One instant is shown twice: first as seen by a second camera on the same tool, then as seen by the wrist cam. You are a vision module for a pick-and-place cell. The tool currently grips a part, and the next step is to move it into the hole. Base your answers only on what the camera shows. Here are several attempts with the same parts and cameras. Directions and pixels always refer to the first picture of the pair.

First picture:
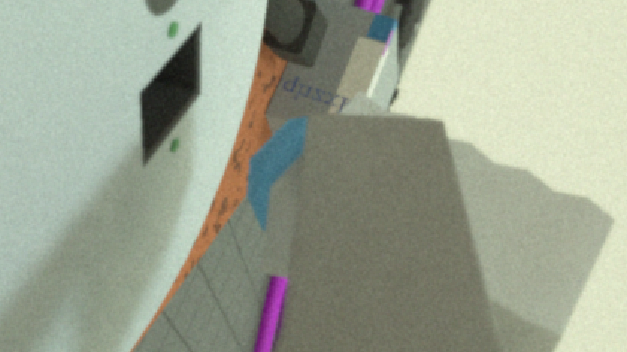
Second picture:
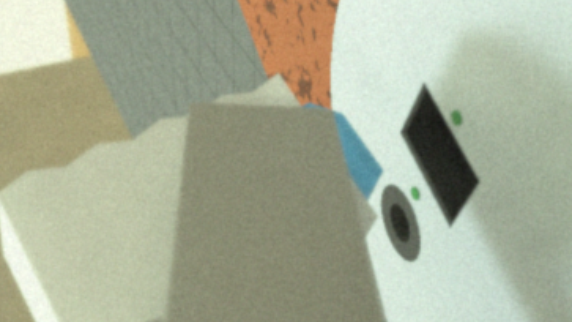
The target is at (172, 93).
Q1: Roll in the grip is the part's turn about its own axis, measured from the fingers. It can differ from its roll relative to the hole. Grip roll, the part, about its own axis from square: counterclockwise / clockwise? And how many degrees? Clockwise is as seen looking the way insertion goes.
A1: clockwise, 7.5°
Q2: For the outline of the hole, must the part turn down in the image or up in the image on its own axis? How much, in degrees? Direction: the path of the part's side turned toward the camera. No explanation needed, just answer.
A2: down, 0.5°
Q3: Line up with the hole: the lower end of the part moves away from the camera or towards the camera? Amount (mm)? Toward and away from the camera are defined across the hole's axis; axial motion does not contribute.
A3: towards, 4.1 mm
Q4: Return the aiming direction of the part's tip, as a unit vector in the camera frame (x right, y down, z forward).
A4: [-0.87, -0.42, 0.26]

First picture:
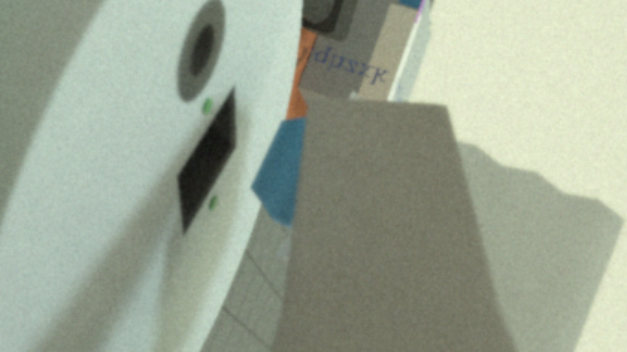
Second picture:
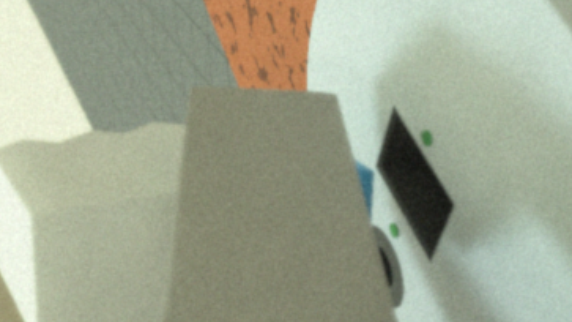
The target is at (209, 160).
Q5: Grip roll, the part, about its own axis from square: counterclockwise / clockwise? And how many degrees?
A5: counterclockwise, 30.2°
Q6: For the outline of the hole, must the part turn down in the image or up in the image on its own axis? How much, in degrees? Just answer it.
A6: up, 30.3°
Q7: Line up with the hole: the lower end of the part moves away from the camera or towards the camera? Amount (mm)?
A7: towards, 0.9 mm
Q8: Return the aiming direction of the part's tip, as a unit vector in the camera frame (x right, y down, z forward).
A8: [-0.91, -0.41, 0.03]

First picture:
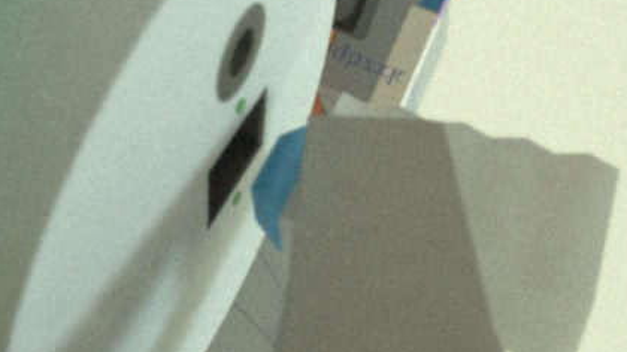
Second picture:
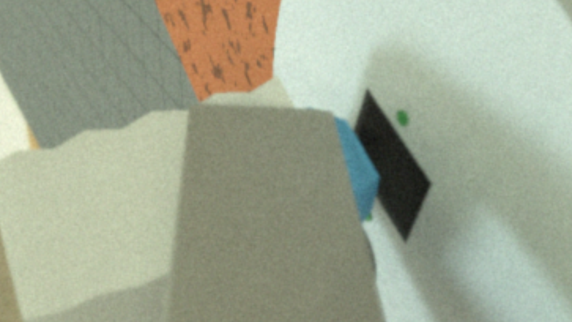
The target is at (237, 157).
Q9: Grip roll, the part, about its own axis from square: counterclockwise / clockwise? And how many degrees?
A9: clockwise, 0.1°
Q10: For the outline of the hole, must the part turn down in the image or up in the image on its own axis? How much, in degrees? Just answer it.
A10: 0.0°
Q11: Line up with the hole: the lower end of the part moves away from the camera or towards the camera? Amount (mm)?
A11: towards, 1.5 mm
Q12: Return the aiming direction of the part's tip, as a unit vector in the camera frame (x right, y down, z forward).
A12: [-0.95, -0.24, 0.21]

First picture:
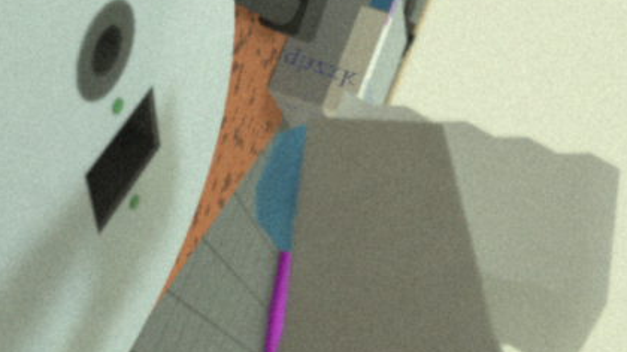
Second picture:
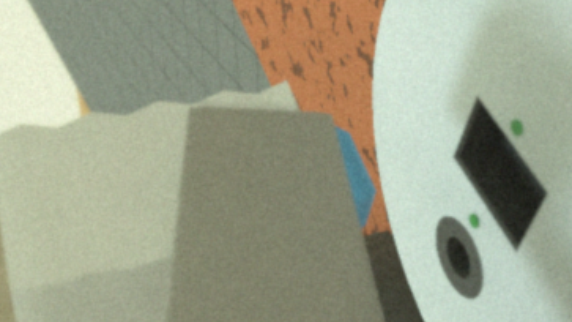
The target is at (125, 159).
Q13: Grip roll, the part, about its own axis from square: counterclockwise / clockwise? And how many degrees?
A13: 0.0°
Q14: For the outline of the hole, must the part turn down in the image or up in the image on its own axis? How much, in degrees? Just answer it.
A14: 0.0°
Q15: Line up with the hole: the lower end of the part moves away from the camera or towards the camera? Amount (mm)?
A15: towards, 2.9 mm
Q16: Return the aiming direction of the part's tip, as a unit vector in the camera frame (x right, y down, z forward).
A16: [-0.96, -0.25, 0.10]

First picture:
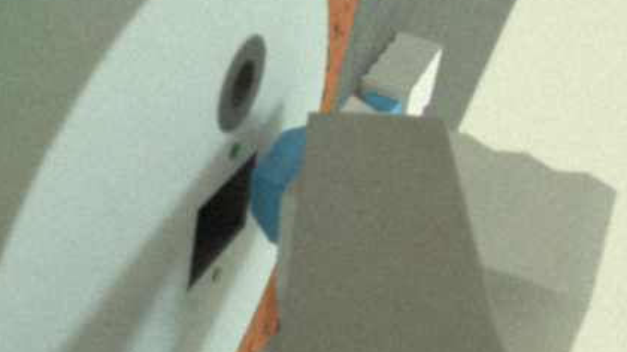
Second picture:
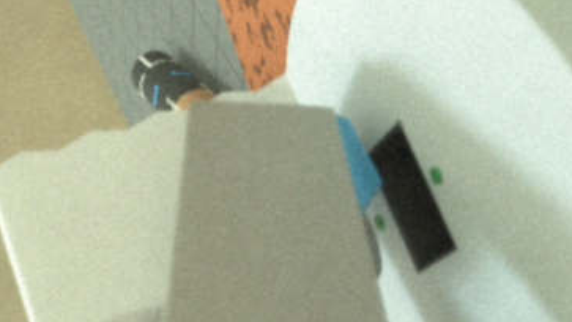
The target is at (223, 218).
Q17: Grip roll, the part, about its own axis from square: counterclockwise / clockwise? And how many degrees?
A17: clockwise, 10.7°
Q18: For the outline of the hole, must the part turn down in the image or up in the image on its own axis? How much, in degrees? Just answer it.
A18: up, 9.2°
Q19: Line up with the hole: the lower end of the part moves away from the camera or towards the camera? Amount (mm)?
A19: towards, 2.9 mm
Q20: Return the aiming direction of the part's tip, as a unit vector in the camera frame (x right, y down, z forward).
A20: [-0.93, -0.31, 0.21]

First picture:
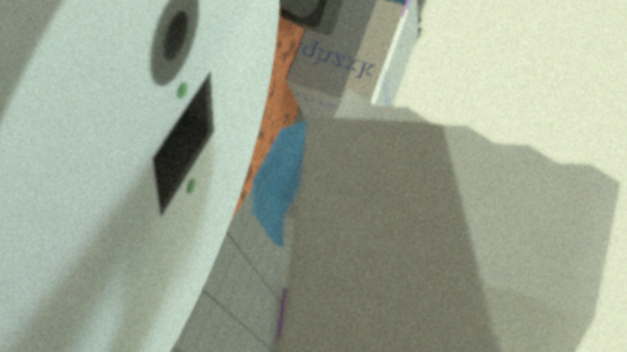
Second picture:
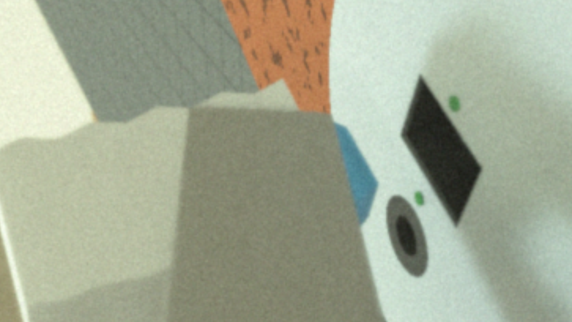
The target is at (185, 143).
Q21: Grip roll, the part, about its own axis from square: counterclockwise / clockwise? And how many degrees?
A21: 0.0°
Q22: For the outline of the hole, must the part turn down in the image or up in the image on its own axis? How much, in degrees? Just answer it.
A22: 0.0°
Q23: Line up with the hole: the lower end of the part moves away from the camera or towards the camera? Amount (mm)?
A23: 0.0 mm
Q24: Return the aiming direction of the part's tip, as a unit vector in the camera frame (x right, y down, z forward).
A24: [-0.94, -0.30, 0.15]
